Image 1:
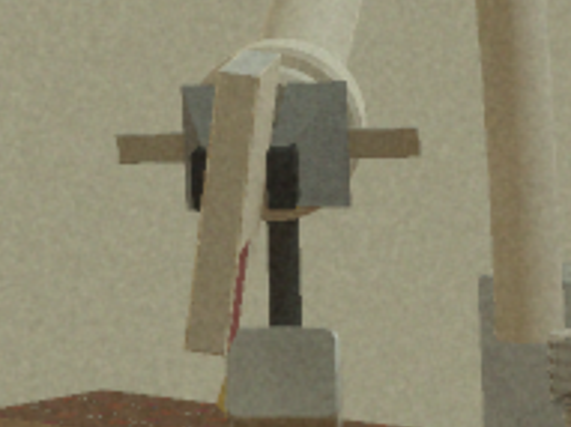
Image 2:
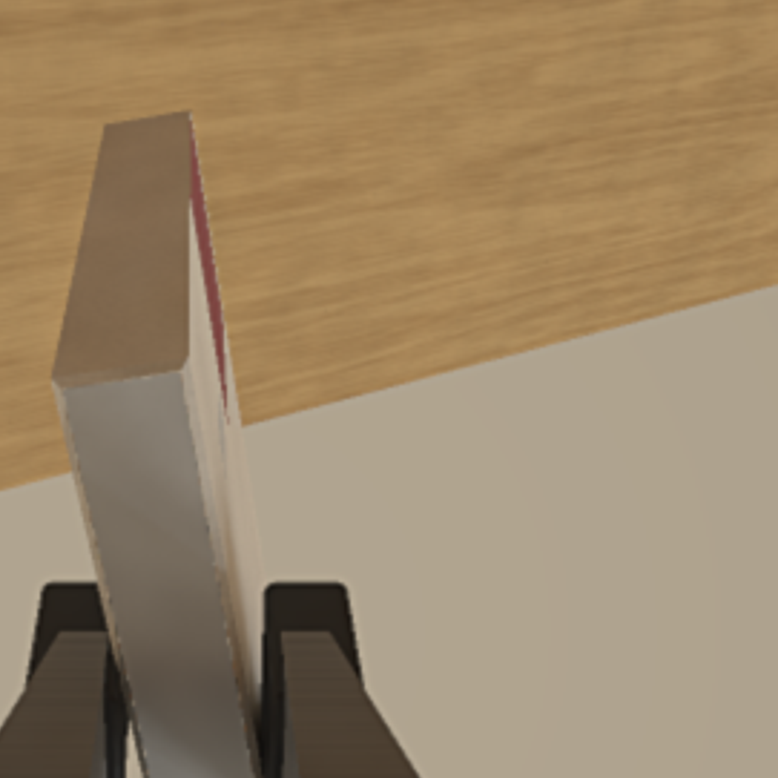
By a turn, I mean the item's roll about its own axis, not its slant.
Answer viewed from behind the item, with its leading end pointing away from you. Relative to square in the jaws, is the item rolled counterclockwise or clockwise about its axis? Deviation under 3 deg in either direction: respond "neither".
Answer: counterclockwise

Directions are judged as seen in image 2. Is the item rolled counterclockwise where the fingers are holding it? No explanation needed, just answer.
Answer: yes

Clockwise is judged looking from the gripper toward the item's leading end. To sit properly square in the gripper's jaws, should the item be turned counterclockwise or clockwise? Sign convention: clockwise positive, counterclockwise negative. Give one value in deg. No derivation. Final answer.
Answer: +9
